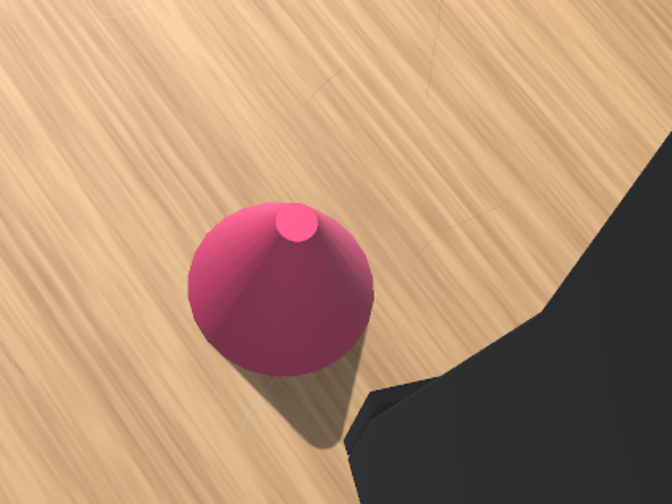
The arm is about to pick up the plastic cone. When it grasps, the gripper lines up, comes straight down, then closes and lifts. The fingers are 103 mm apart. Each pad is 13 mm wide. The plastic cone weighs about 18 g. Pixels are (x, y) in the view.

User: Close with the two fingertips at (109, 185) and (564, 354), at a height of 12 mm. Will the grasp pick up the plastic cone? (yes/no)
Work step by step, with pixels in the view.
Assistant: Way in: clear.
The fingers overlap it by 24 mm from their tips.
Width at the pads: 29 mm
Once gripped, the pads press on it about 25° from head-on.
Weight: about 18 g
Center of mass: (285, 268), 3 mm horizontally from the middle of where it's gripped
The pads can hold that.
Answer: yes
